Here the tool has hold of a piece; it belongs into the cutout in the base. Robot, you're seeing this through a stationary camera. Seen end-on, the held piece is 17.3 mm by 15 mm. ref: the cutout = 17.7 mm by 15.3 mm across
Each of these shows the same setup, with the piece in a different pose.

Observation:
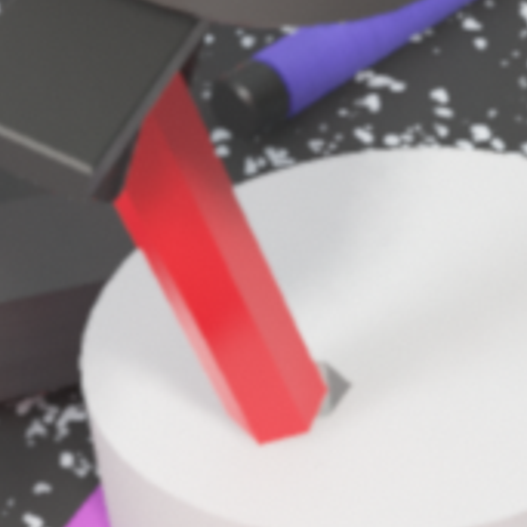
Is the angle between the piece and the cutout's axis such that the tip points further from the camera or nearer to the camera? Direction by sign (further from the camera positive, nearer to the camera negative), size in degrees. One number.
17
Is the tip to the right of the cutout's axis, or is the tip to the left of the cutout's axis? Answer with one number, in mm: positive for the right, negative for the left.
-4.1
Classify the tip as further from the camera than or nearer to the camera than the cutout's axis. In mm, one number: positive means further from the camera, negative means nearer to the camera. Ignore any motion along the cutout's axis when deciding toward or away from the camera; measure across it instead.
-6.1
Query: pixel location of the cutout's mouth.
(301, 390)
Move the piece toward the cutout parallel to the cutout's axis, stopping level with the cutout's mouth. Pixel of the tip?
(280, 416)

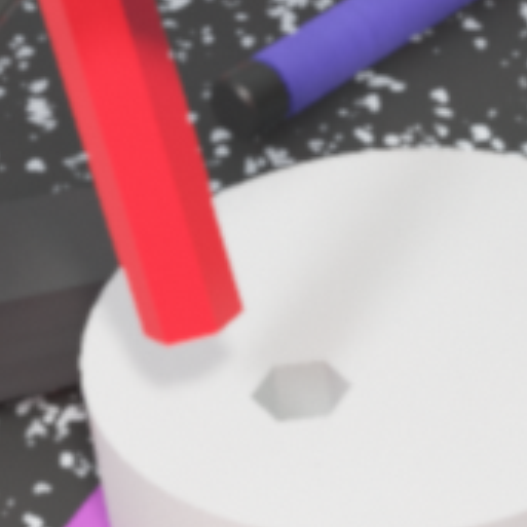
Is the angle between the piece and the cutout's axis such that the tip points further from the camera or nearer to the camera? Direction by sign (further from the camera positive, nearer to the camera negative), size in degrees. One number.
-17
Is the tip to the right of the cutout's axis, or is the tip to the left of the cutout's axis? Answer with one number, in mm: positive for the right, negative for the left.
-15.9
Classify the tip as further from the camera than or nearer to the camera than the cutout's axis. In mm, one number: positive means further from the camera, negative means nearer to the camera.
-4.4
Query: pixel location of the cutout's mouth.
(301, 390)
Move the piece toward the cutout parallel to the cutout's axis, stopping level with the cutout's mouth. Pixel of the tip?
(210, 421)

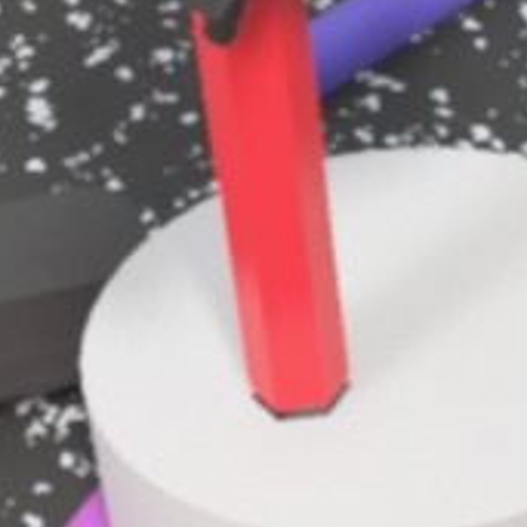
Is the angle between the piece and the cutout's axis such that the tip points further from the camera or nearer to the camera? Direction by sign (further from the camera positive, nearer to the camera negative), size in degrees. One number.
0
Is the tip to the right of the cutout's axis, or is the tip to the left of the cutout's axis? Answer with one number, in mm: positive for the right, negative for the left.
-0.1
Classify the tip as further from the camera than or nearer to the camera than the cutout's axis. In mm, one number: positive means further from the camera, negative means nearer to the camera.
-0.1
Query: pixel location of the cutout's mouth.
(301, 390)
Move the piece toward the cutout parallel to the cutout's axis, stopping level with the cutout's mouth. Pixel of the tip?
(300, 391)

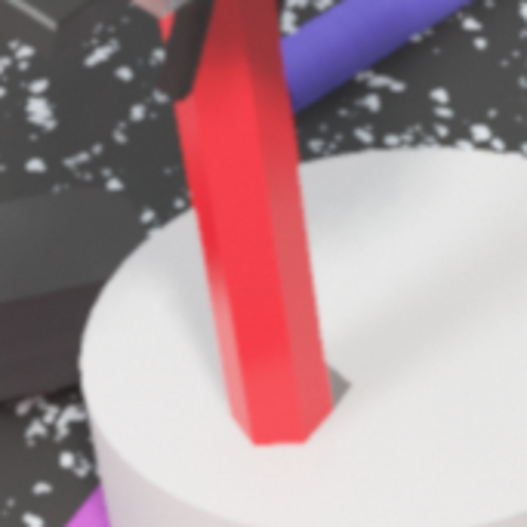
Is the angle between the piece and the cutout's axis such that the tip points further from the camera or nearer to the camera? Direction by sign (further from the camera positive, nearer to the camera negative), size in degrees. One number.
4
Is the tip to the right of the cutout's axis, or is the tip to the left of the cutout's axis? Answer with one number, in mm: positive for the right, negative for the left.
-3.8
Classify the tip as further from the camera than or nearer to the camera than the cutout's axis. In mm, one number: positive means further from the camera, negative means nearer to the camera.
-6.3
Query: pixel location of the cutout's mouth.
(301, 390)
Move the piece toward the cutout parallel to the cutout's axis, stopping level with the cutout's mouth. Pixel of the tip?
(282, 417)

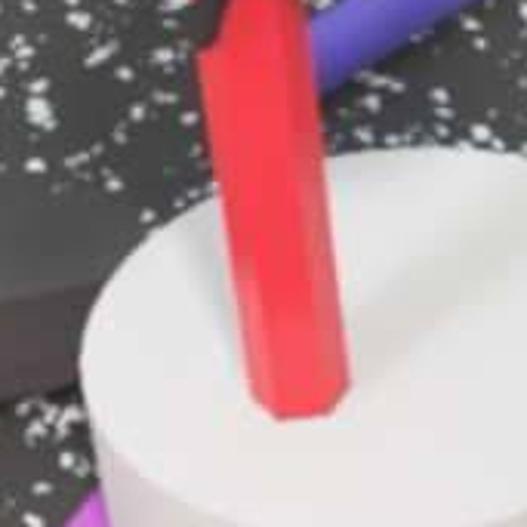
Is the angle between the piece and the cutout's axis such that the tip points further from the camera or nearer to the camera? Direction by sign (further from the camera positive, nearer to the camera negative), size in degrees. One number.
0
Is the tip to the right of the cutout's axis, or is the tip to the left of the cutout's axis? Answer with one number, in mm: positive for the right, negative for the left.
-0.1
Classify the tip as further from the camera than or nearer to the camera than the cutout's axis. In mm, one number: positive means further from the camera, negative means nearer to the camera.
-0.1
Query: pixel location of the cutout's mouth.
(301, 390)
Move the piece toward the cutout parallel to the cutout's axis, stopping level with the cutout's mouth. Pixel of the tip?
(300, 391)

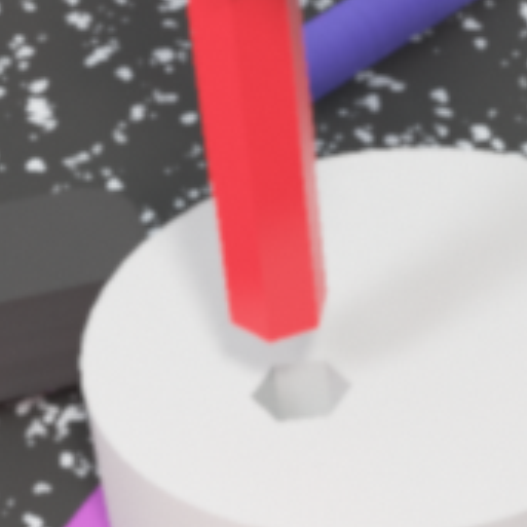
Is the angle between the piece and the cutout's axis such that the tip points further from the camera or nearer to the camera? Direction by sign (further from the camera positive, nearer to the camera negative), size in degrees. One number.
6
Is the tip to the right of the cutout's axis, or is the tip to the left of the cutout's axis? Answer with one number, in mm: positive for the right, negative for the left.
-1.7
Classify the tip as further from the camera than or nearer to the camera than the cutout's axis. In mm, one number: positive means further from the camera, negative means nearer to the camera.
1.1
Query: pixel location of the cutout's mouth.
(301, 390)
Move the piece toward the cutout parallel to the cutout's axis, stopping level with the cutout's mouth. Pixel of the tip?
(290, 388)

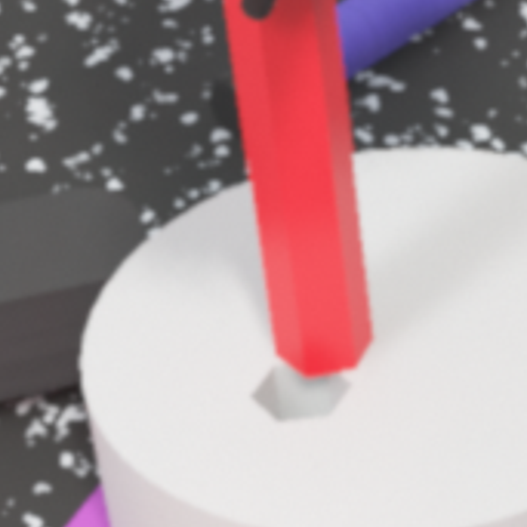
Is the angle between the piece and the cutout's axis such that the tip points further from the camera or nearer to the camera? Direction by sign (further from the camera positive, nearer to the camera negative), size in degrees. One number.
0
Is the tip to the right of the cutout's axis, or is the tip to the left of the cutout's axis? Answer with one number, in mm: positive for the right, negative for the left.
4.9
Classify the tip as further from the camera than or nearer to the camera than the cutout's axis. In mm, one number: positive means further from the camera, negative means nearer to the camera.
10.7
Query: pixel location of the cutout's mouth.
(301, 390)
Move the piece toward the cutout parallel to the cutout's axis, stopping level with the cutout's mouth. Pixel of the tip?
(324, 348)

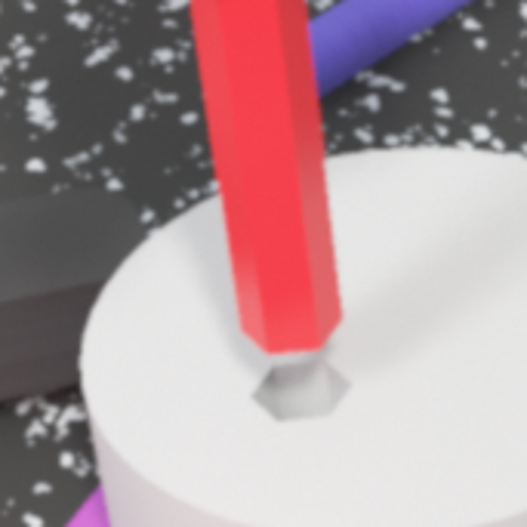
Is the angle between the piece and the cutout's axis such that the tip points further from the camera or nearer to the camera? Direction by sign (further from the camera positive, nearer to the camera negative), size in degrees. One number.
0
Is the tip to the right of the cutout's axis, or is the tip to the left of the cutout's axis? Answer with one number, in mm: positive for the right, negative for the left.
0.0
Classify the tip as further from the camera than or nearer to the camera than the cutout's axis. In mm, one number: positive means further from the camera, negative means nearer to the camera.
0.0
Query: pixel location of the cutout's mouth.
(301, 390)
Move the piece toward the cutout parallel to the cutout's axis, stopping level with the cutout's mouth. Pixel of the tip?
(301, 390)
